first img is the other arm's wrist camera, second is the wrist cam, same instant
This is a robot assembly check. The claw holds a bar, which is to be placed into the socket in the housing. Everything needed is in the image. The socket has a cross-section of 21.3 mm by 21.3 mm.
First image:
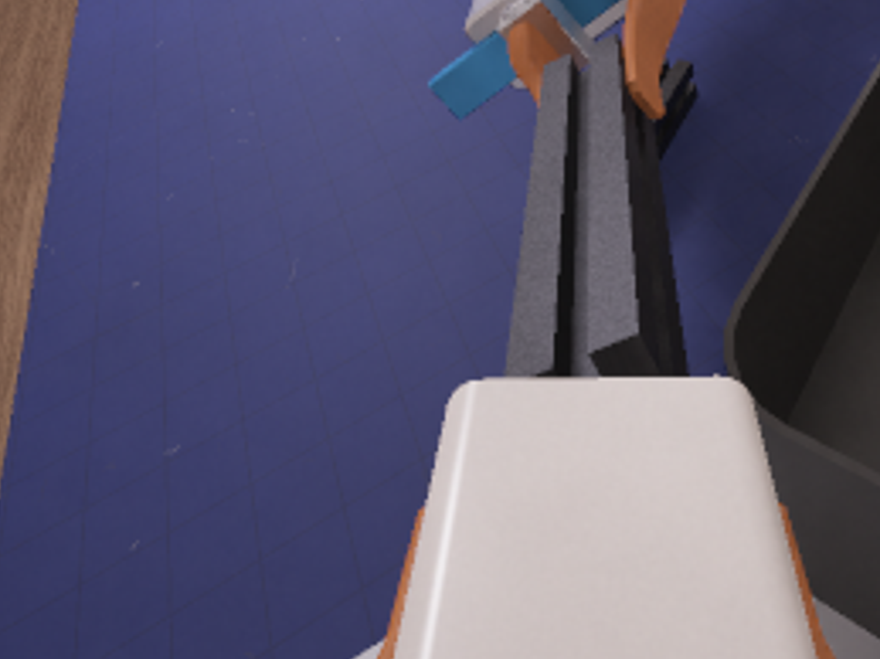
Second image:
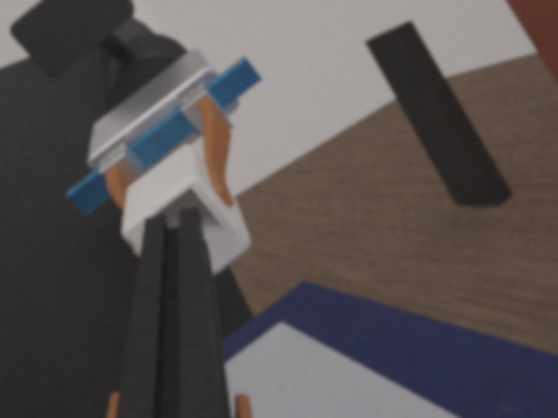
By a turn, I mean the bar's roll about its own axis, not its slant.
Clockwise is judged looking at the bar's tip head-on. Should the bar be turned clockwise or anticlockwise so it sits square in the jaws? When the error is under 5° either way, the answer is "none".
anticlockwise

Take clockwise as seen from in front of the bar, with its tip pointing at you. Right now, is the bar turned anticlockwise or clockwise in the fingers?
clockwise
